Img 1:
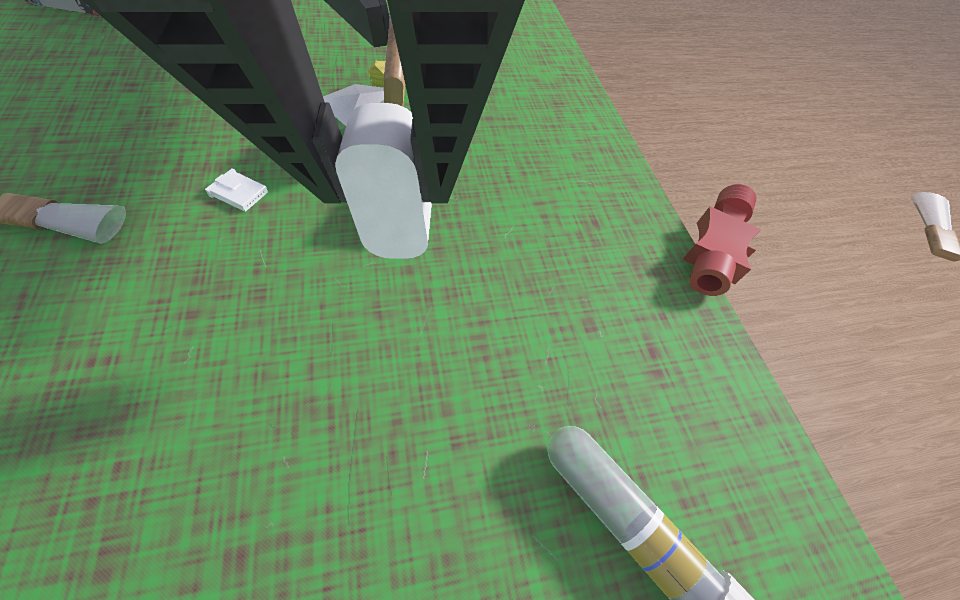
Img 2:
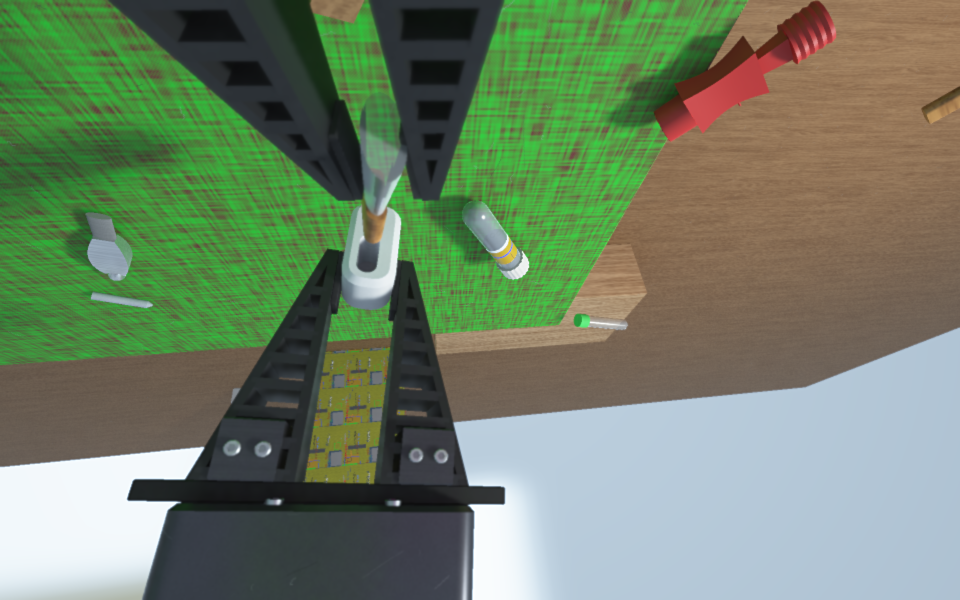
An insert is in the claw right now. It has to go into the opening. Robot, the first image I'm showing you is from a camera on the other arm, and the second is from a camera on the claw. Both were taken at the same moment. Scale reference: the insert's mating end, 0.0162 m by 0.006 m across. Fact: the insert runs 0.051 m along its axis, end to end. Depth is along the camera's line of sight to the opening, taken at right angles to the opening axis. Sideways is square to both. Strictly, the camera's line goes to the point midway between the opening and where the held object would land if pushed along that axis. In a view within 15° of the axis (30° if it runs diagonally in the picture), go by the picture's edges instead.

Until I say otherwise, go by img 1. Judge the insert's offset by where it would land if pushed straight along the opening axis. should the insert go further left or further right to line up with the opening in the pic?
further right

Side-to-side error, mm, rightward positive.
-0.7 mm

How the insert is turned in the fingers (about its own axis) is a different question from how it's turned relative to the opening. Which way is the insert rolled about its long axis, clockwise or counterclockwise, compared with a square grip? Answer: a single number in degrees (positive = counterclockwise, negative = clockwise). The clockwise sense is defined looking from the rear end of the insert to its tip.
7

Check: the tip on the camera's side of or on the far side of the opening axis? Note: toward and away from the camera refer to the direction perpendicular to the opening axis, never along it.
camera's side

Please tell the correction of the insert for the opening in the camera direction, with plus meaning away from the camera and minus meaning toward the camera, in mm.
+1.8 mm

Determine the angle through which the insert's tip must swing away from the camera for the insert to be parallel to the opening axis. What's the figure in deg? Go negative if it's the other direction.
-18

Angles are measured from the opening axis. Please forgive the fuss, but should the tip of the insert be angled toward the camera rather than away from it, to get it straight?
Yes

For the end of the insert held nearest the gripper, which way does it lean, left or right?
left

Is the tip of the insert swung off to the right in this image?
Yes.

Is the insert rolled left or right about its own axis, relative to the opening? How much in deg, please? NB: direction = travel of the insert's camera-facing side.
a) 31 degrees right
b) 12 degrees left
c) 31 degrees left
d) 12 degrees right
d
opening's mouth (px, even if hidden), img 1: [386, 144]
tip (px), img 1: [393, 96]
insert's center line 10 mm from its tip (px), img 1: [396, 69]
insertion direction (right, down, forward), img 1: [0.00, 0.83, -0.55]
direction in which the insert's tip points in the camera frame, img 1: [-0.03, 0.97, -0.26]
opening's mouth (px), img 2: [368, 253]
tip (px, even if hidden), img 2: [371, 221]
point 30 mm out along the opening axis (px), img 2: [374, 197]
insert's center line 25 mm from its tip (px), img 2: [376, 187]
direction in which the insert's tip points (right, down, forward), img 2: [-0.30, 0.20, 0.93]
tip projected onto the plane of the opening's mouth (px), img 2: [367, 257]
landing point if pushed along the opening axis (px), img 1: [384, 138]

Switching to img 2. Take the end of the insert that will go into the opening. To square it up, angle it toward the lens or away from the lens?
Toward the lens
